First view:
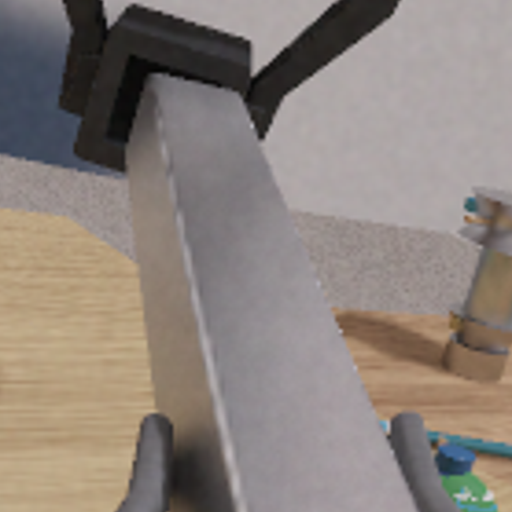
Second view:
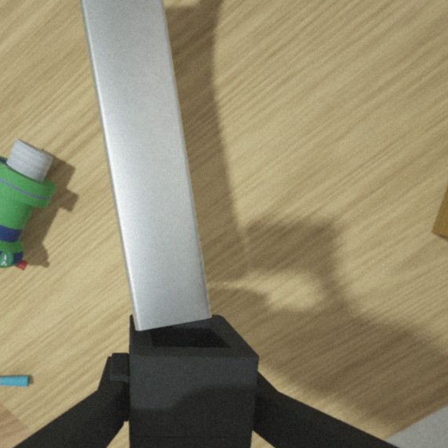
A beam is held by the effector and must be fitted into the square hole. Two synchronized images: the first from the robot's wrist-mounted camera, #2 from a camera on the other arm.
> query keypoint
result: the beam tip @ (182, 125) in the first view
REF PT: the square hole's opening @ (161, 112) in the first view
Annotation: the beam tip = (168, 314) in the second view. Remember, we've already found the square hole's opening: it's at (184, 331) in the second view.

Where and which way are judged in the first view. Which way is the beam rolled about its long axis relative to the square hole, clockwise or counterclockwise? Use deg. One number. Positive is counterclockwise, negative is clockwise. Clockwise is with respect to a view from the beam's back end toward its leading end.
+1
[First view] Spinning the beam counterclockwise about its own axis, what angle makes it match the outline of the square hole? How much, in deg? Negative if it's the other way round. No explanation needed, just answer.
-1
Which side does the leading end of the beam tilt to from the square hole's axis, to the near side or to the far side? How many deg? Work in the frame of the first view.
5° to the near side
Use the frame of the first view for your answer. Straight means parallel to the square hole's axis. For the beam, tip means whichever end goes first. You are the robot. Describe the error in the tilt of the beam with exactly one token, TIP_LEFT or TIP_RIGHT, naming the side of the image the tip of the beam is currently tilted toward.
TIP_LEFT
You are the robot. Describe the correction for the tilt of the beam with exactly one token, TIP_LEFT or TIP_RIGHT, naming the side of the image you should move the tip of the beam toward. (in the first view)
TIP_RIGHT
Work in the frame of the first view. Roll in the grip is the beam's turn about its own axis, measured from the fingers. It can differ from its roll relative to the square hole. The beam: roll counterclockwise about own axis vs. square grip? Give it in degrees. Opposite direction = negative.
-17
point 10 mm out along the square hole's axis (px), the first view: (157, 125)
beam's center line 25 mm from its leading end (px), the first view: (195, 177)
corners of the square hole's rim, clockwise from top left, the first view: (129, 53), (222, 83), (193, 170), (102, 141)
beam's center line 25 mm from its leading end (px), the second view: (154, 227)
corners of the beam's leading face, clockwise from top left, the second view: (132, 311), (194, 300), (213, 317), (135, 331)
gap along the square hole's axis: 5.2 mm
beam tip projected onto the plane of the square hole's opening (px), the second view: (167, 331)
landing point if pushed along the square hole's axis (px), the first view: (184, 119)
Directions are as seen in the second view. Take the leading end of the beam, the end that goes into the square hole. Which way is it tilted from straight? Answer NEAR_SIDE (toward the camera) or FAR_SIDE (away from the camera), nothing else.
NEAR_SIDE
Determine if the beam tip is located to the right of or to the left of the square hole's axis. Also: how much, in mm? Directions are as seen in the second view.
4.9 mm left
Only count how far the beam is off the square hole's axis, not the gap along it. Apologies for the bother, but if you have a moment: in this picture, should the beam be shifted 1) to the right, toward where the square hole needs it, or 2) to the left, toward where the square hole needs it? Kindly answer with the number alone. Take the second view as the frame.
1
